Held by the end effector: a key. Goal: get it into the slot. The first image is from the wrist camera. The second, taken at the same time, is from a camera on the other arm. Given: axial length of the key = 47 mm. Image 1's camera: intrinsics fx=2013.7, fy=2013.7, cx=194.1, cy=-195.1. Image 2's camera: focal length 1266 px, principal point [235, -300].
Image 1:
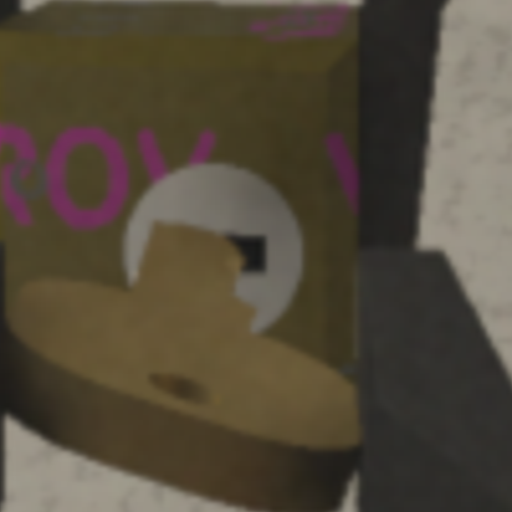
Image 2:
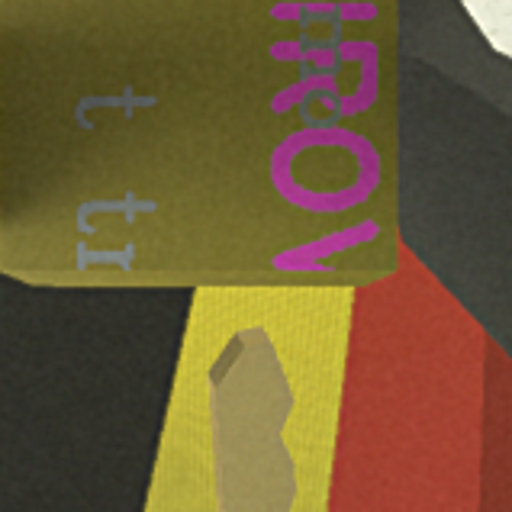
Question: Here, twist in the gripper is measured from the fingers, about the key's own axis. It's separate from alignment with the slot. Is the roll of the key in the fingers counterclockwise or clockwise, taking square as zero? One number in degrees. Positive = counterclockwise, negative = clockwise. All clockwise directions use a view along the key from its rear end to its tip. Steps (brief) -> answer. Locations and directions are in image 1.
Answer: Across its tip, its midline runs from [186, 242] to [217, 252]
Square in the fingers, that would run from [185, 247] to [218, 247]
So it's rolled about 17° clockwise
=> -17

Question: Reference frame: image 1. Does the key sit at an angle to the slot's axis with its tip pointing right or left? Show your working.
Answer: Tip at [201, 247]
30 mm back along its center line: [184, 355]
If it were straight, that would be at [150, 351]
The difference has a component of 33.9 px right
At about 17.02 px/mm, that's 33.9 / 17.02 = 2.0 mm
Its rear end leans asin(2.0 / 30) = 4° that way, so its tip points left
=> Left

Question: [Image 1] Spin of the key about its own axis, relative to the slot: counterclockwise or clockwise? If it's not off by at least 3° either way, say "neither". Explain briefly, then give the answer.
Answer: Across its tip, its midline runs from [186, 242] to [217, 252]
Matched to the slot, that would run from [185, 247] to [218, 247]
So it's rolled about 17° clockwise
=> Clockwise

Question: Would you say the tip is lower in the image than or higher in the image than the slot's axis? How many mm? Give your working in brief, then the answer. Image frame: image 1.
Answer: Tip at [201, 247], slot at [213, 253]
Gap along the axis ≈ 10.2 mm
Pushed straight in, it lands at [215, 221]
Its miss has a component of 32.2 px up in the image
Scale that way ≈ 12.82 px/mm
Offset = 32.2 / 12.82 = 2.5 mm
=> Higher, 2.5 mm

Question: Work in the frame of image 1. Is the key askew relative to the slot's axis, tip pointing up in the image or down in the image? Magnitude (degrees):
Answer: 0°
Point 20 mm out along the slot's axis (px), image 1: [185, 313]
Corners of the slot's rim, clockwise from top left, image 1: [160, 231], [266, 234], [266, 275], [160, 271]
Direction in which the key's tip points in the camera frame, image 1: [0.04, 0.01, 1.00]
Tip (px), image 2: [253, 336]
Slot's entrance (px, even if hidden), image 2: [251, 207]
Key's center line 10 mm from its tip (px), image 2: [261, 449]
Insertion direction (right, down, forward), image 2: [-0.01, -1.00, -0.02]
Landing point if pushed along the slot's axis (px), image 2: [252, 219]

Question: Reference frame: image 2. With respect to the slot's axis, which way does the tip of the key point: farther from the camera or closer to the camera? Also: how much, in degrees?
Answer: 0°

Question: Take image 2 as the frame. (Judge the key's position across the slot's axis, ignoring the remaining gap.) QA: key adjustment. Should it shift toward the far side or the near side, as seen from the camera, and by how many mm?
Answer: Far side, 2.5 mm

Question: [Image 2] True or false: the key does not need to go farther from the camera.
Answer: False
